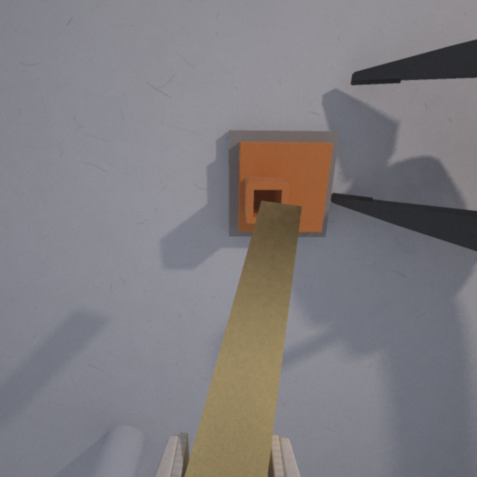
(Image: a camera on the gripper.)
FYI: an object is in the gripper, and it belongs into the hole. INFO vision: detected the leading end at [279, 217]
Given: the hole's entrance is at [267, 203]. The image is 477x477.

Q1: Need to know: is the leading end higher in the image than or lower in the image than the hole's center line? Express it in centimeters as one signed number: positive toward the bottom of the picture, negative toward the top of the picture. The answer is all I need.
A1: -0.4
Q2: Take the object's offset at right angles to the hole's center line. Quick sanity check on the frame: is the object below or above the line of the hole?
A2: Above
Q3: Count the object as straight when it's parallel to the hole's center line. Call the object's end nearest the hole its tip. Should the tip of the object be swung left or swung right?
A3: It should be swung left.
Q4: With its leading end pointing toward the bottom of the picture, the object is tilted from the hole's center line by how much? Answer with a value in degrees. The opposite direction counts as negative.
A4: -29
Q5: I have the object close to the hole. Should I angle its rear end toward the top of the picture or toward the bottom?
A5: Top
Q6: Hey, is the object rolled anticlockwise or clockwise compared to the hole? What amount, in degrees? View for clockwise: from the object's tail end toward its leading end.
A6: 1° clockwise
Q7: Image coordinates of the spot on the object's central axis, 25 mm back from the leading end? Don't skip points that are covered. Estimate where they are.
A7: [271, 257]
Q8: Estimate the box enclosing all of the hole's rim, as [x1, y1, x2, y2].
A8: [253, 189, 282, 217]
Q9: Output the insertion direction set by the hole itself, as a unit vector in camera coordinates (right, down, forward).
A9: [0.00, -0.35, 0.94]
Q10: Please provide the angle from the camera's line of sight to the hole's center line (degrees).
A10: 14
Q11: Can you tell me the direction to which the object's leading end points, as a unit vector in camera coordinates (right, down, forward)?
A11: [0.24, -0.75, 0.62]
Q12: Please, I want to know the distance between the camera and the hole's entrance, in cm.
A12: 18.3 cm
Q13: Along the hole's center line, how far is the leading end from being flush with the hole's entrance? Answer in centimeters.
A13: Can't tell exactly from nearly end-on: roughly 4.2 to 6.1 cm. A look from the side would help.
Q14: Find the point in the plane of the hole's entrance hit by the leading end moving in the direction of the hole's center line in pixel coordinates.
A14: [267, 197]
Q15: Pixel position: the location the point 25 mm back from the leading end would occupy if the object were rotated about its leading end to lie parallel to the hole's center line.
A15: [289, 234]
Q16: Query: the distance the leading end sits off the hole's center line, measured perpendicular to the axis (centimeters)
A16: 0.4
